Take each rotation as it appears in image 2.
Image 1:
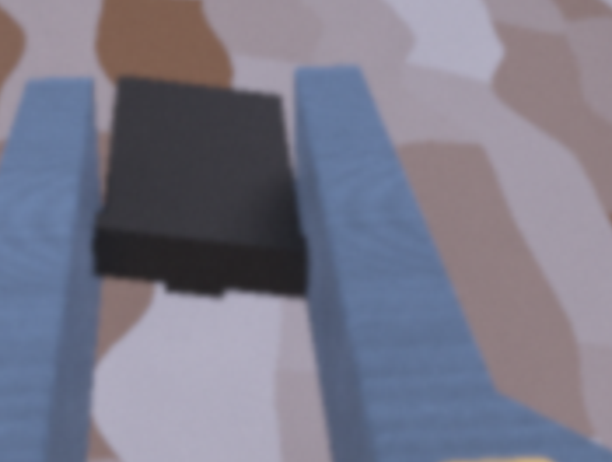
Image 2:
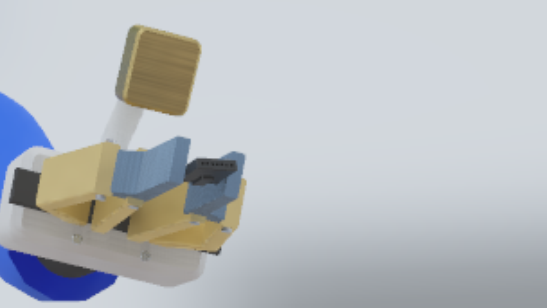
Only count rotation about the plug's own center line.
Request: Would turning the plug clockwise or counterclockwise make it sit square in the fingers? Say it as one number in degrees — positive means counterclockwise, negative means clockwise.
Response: -10.7
